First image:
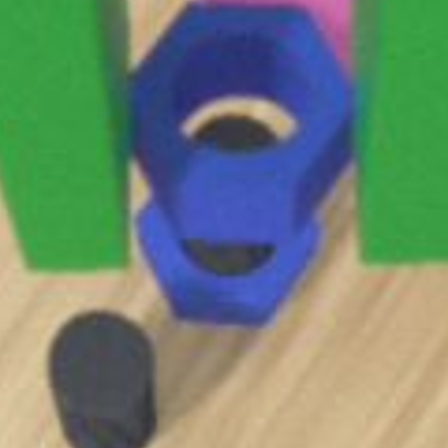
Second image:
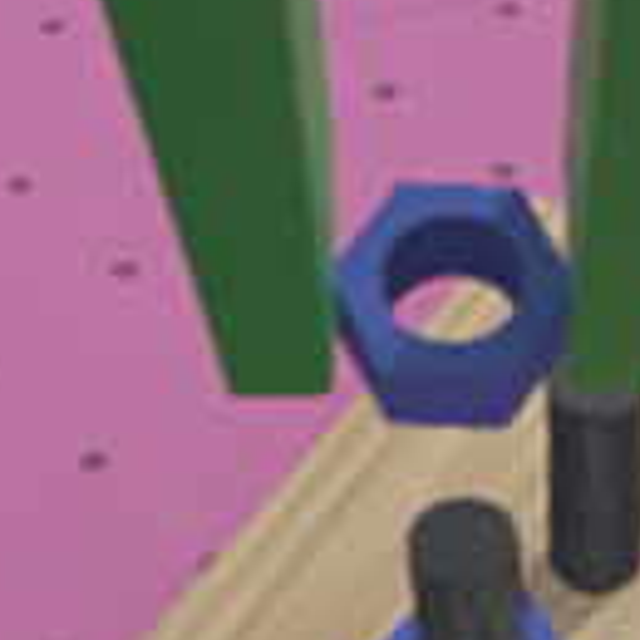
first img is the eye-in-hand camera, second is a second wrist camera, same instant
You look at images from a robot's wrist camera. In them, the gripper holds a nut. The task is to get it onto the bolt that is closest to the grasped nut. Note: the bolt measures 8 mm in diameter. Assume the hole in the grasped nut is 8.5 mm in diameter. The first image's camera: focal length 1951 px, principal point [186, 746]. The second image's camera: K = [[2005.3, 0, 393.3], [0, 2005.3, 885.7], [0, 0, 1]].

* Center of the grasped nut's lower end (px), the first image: [240, 155]
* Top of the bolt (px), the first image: [234, 164]
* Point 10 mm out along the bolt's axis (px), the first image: [240, 114]
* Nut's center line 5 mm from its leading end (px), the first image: [239, 109]
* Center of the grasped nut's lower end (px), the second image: [453, 338]
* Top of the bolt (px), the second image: [462, 537]
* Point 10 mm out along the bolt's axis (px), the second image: [454, 434]
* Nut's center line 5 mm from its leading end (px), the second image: [452, 293]
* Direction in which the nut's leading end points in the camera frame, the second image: [0.04, 0.27, 0.96]
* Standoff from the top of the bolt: 14.1 mm
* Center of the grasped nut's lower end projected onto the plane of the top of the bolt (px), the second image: [464, 489]
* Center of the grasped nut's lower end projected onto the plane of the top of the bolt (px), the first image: [232, 222]
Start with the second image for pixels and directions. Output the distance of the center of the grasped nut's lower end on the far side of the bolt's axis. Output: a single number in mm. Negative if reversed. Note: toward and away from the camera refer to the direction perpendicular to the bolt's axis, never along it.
4.2
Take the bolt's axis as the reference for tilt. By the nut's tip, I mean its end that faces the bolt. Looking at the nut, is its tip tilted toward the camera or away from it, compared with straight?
away
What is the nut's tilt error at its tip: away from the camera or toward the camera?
The tip is off by 14° away from the camera.
